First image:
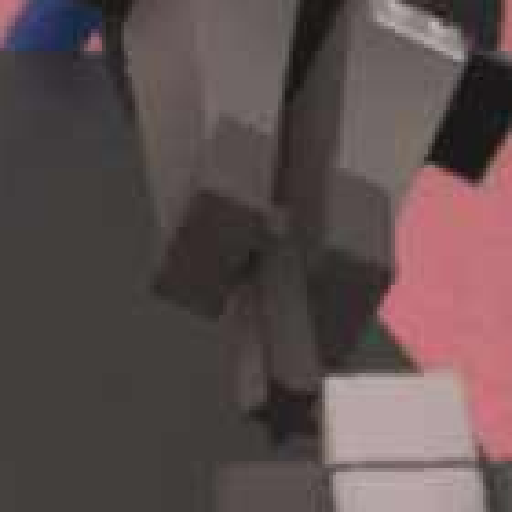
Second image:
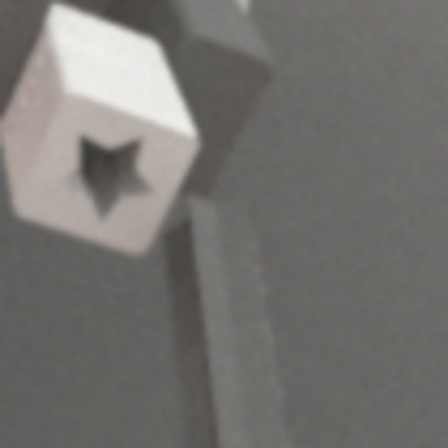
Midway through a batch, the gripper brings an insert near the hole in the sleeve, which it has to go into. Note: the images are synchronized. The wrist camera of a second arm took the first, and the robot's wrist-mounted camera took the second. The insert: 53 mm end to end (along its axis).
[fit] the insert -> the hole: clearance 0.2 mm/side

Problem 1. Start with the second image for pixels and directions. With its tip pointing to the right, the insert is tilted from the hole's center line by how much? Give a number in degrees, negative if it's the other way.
9
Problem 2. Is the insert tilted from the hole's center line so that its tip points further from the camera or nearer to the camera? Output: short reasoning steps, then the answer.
If it were straight, the insert would be seen about 30° from end-on
It's seen about 42° from end-on
Its back end leans 42 - 30 = 12° further from the camera, so its tip points nearer to the camera
=> nearer
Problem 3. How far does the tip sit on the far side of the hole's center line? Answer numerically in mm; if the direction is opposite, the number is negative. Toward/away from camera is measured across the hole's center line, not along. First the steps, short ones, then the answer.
The second image: tip at x=210, y=225, hole at x=106, y=176
The first image: tip at x=286, y=412, hole at x=390, y=426
Let g be the gap along the axis, d the offset away from the second image's camera, and s the offset to the right in the second image
s ≈ 7.4 mm
In the second image it looks 7.1 mm out along the axis: 0.45 g + 0.89 d - 0.05 s = 7.1
In the first image it looks 2.6 mm out along the axis: 0.65 g - 0.49 d + 0.59 s = 2.6
Solving: g = 2.6 mm, d = 7.1 mm
=> 7.1
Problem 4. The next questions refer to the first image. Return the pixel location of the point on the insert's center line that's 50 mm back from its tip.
x=267, y=256
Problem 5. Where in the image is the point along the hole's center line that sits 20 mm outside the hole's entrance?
x=375, y=308
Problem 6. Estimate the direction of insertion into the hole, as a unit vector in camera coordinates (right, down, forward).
[-0.01, 0.63, -0.78]
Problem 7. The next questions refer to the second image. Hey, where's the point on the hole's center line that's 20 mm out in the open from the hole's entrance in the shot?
x=139, y=284
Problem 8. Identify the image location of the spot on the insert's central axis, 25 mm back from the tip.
x=239, y=432
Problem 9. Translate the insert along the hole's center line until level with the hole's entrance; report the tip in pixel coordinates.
x=205, y=212
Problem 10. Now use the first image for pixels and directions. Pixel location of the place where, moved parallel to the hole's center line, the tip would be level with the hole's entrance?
x=286, y=429
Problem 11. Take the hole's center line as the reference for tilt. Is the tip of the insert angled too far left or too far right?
Too far right
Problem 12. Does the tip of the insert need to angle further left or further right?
Further left
